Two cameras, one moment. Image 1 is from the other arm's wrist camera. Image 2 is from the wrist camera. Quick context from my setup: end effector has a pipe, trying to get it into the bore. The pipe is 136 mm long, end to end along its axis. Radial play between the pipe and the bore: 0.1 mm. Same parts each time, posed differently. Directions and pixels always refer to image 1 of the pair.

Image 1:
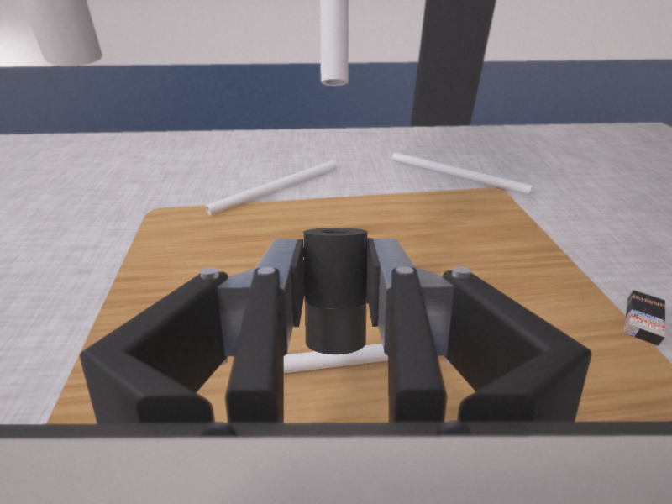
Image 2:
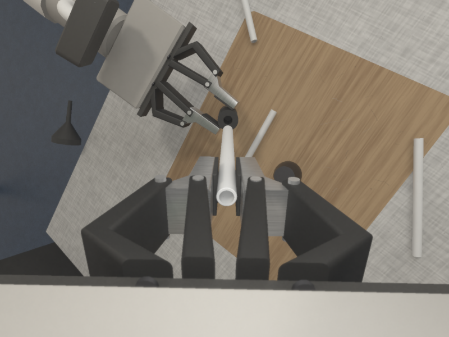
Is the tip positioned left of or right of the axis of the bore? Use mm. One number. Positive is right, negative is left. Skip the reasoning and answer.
0.0
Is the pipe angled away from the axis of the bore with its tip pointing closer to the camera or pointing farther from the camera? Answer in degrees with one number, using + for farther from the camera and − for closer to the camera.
0.0
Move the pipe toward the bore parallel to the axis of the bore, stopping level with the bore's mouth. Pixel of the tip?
[335, 231]

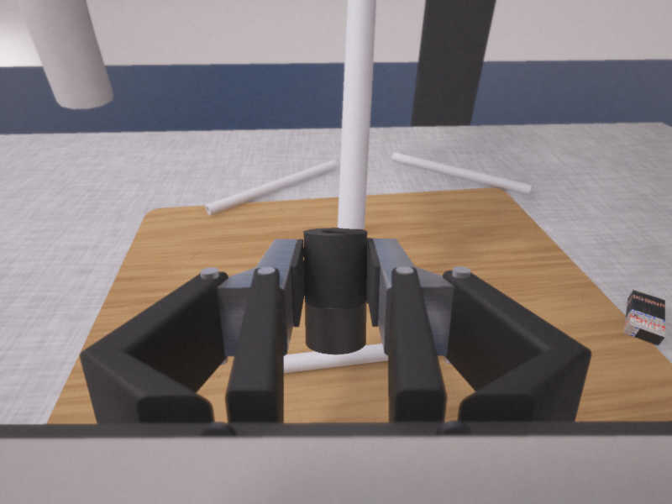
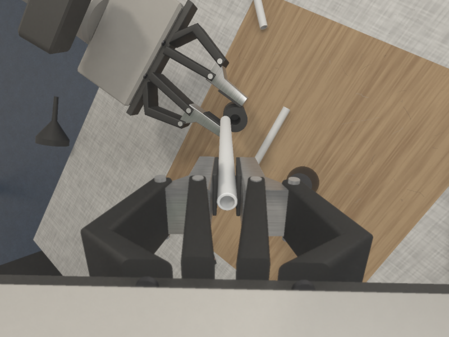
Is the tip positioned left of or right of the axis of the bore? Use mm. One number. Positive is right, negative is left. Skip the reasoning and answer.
5.5
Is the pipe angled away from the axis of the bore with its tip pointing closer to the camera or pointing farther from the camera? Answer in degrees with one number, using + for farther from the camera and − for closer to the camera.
-3.2
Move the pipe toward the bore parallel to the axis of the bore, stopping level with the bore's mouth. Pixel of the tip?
[351, 233]

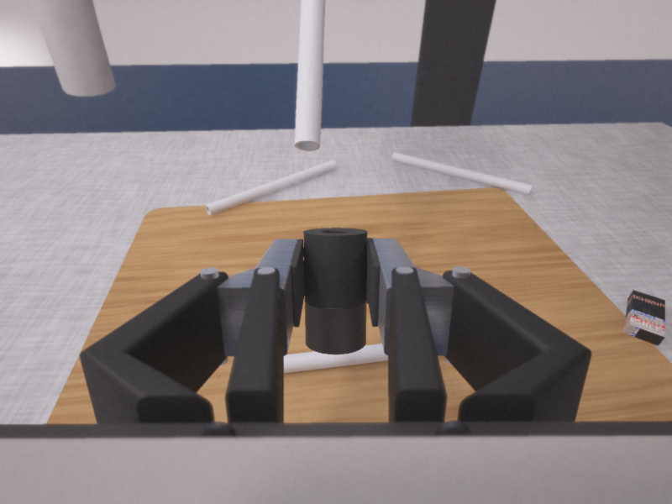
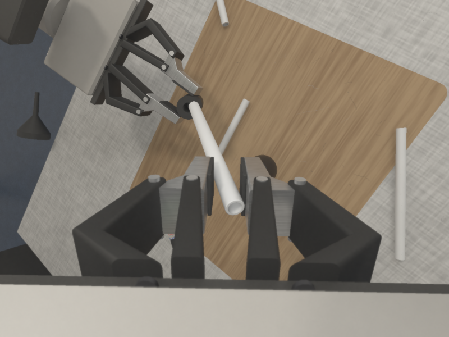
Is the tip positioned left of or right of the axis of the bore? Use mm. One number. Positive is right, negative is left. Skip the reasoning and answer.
-9.7
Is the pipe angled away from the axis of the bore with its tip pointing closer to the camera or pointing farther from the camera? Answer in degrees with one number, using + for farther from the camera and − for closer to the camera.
-18.6
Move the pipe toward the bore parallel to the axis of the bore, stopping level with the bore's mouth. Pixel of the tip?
[308, 229]

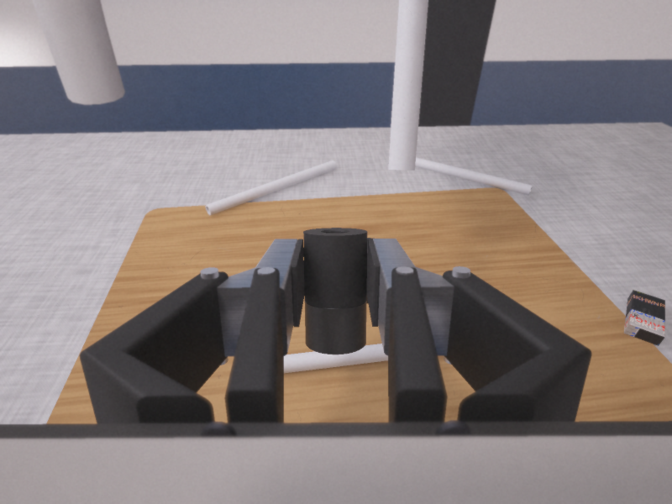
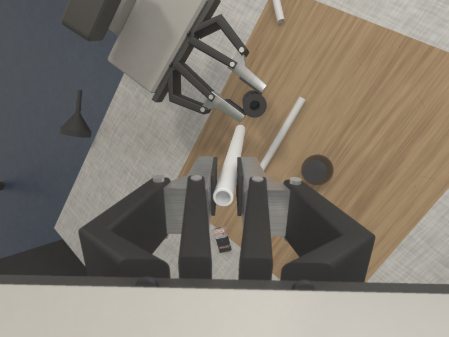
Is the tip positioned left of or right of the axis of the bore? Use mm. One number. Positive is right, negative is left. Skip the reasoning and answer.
23.1
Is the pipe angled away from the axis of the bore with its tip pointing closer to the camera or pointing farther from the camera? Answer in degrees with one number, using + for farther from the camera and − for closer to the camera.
2.6
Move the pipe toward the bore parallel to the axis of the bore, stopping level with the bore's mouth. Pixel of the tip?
[400, 231]

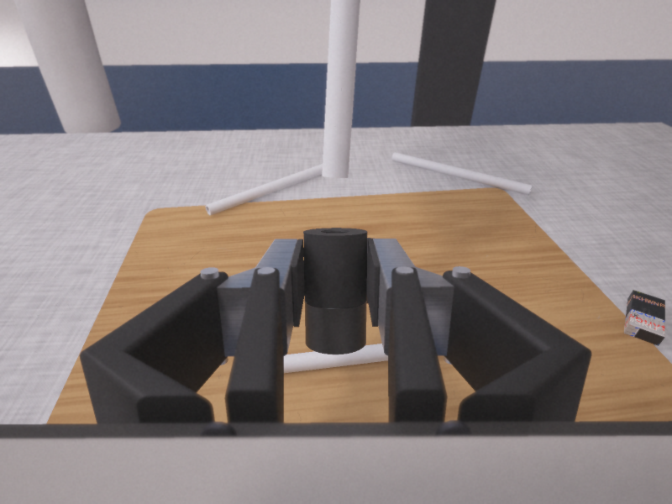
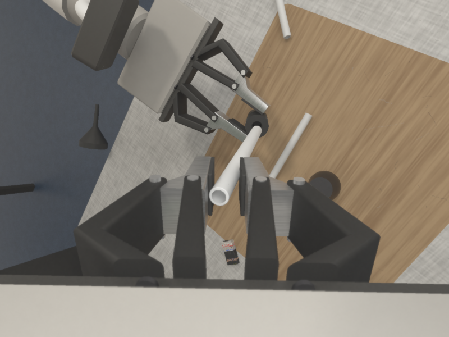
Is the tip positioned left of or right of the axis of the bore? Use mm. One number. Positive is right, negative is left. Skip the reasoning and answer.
0.0
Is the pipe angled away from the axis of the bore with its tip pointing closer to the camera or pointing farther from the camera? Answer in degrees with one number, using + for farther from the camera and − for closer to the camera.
5.5
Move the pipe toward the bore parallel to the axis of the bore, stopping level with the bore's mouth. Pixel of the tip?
[335, 231]
